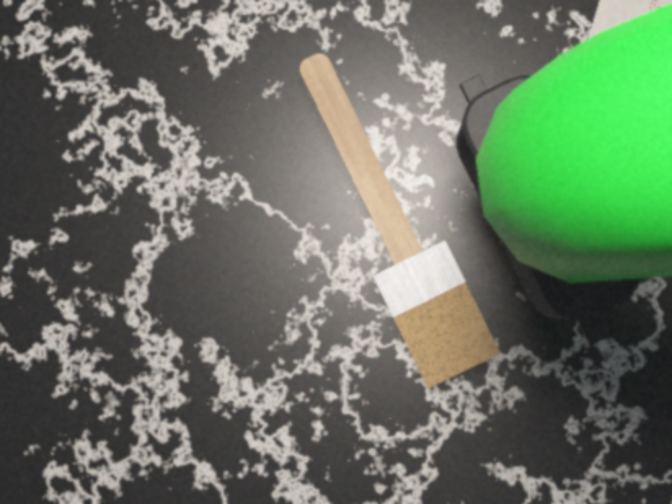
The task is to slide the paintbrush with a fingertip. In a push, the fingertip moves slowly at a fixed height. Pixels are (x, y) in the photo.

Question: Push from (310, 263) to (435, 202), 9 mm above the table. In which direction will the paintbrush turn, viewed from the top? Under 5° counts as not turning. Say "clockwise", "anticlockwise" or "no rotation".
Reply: clockwise
